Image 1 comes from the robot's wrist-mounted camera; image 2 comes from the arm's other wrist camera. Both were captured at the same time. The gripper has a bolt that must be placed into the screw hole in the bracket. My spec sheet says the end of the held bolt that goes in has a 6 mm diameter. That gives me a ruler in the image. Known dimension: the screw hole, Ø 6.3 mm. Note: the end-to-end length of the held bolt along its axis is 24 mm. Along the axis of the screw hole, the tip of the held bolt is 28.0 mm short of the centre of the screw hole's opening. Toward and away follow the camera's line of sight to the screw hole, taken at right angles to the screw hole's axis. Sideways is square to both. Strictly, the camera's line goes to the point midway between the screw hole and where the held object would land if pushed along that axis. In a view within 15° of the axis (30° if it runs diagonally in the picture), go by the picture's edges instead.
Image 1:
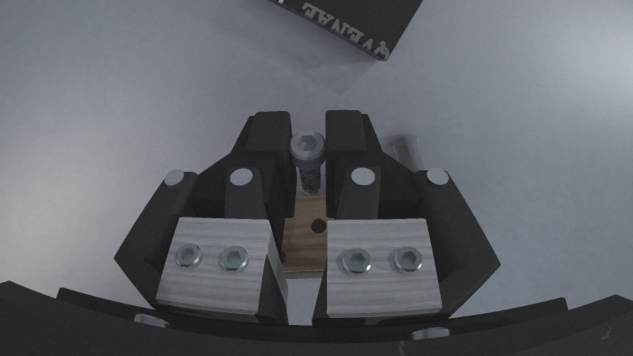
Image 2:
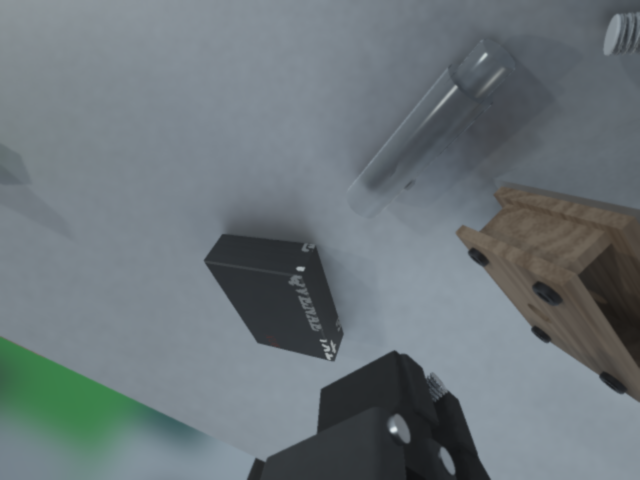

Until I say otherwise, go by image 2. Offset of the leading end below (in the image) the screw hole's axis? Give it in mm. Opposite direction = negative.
-4
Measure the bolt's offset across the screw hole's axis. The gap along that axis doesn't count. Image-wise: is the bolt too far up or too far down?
Too far up
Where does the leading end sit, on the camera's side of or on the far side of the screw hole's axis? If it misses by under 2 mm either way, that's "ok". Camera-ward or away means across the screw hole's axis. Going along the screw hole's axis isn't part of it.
far side
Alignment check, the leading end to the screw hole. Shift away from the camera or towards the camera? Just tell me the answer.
towards
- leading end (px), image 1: (311, 186)
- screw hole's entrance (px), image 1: (318, 225)
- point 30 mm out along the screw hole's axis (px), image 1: (315, 203)
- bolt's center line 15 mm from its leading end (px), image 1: (309, 161)
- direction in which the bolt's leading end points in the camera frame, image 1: [0.04, 0.48, 0.88]
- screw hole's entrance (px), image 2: (539, 313)
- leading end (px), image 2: (439, 381)
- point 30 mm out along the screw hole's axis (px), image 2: (445, 402)
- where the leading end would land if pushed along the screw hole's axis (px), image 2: (521, 303)
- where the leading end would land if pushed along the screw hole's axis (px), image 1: (315, 211)
